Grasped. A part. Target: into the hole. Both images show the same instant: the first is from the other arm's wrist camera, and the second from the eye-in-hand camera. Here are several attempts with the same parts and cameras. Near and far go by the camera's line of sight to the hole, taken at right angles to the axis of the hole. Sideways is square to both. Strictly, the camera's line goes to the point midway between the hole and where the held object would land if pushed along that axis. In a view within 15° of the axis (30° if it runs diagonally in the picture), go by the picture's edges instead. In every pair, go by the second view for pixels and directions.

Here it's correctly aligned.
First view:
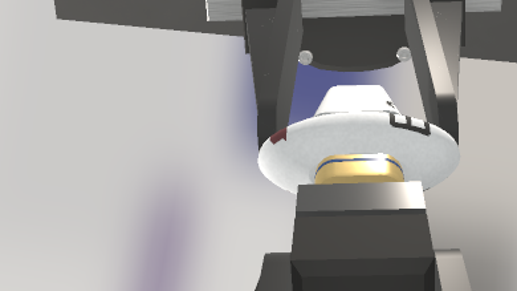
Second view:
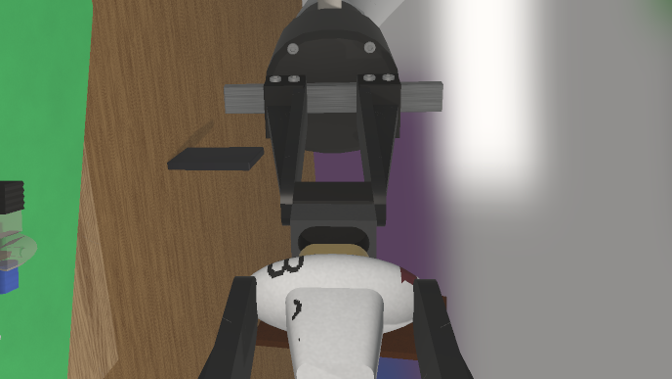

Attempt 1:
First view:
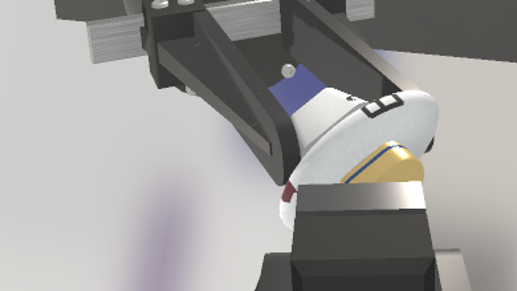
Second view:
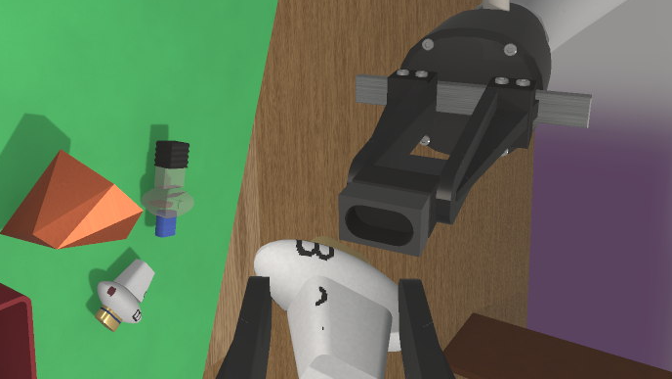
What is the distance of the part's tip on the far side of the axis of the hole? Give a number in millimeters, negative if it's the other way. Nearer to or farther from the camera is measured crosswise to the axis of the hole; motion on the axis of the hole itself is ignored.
+6.0

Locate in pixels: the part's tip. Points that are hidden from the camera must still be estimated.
(337, 258)

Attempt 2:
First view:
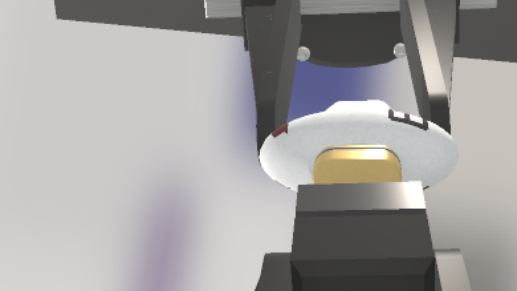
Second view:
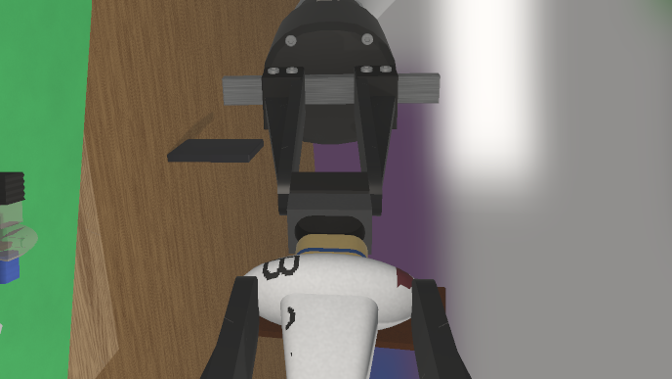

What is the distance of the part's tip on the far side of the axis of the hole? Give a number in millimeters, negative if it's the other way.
-1.7

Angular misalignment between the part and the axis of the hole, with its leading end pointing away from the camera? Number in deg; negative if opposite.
-10

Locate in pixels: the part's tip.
(331, 247)

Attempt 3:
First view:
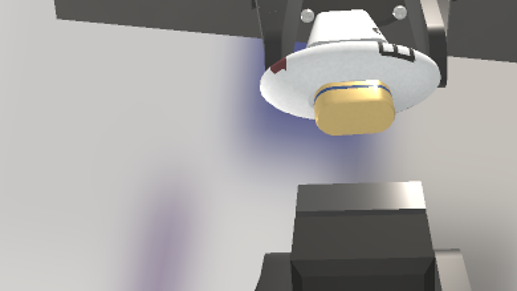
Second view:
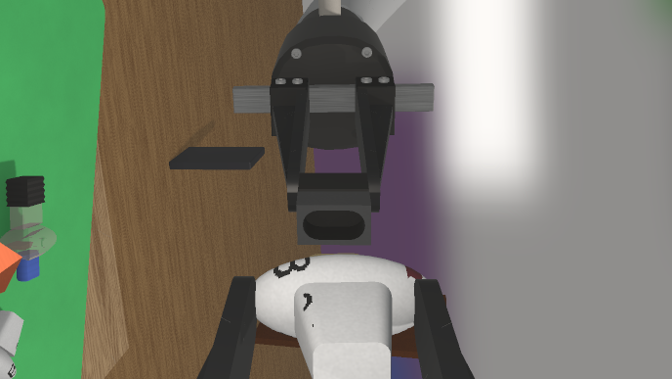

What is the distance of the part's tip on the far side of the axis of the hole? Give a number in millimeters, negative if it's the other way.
-4.9

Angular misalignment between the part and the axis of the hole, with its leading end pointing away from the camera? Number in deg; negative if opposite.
+9

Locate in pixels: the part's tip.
(335, 269)
